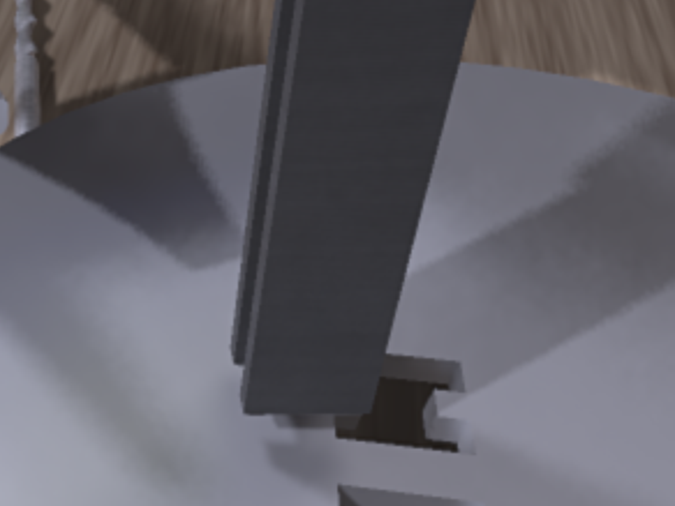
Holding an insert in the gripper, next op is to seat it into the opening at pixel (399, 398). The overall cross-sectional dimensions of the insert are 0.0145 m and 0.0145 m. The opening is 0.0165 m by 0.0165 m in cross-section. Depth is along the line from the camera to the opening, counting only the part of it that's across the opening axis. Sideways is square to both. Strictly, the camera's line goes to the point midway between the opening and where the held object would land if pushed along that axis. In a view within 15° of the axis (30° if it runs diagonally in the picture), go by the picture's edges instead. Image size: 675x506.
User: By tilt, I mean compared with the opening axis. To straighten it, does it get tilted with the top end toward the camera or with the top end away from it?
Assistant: Top toward
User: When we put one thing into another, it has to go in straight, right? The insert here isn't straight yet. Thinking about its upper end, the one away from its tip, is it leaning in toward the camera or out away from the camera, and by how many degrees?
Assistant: Out away from the camera, 8 degrees.
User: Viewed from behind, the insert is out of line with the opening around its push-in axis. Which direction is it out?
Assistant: Counterclockwise
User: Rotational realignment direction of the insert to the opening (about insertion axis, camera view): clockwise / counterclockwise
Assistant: clockwise
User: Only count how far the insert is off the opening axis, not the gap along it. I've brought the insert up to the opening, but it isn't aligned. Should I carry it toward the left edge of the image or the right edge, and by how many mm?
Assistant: The right edge, 12.2 mm
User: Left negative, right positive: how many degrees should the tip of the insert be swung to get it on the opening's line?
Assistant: -8°
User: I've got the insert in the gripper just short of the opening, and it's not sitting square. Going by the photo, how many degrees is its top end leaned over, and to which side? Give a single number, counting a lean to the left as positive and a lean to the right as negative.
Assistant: 8°
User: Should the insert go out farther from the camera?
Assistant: Yes
